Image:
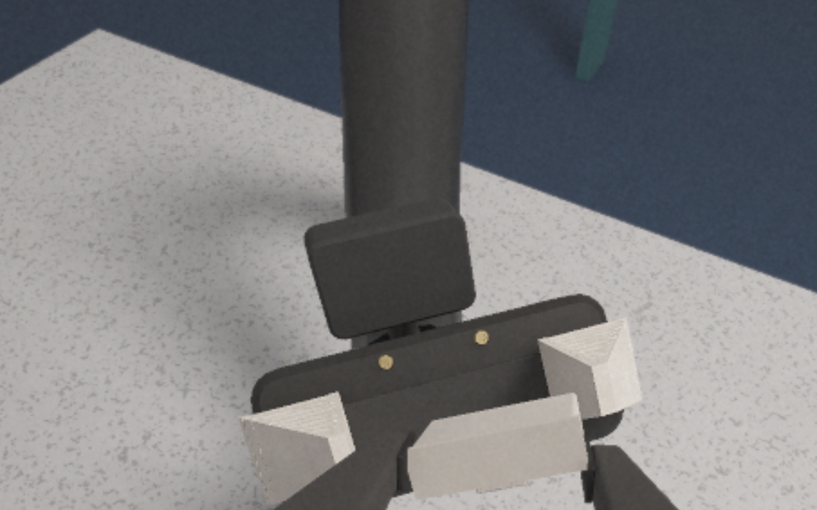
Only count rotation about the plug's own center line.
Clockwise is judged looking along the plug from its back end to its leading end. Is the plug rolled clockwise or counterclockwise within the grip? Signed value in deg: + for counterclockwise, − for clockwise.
16

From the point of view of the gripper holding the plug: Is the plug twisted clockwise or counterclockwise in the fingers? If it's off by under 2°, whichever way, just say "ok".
Counterclockwise

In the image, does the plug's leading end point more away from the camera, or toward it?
Away

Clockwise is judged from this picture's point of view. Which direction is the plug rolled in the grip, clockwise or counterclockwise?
Counterclockwise

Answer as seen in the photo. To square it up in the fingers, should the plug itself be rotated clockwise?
Yes
